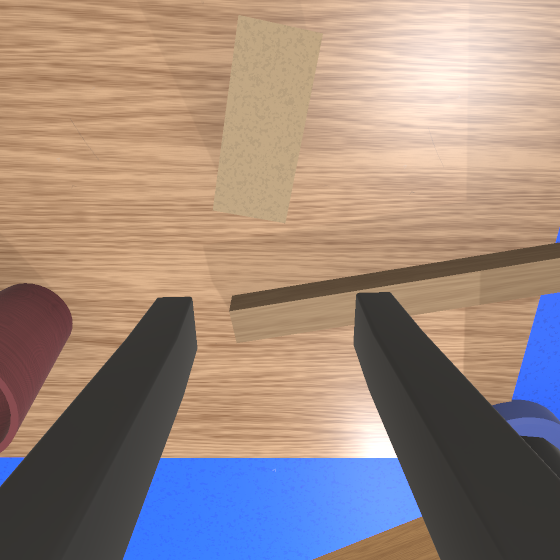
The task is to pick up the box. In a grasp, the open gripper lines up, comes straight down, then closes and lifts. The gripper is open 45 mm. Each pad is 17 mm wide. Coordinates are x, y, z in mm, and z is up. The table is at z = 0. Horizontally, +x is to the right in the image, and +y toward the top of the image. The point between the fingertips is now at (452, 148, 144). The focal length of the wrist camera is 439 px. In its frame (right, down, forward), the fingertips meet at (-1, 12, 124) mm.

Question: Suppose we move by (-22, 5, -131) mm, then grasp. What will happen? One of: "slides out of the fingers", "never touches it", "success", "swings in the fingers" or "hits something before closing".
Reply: hits something before closing

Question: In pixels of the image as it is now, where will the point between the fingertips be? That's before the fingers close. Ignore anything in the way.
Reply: (232, 201)

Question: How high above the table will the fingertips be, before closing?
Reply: 13 mm
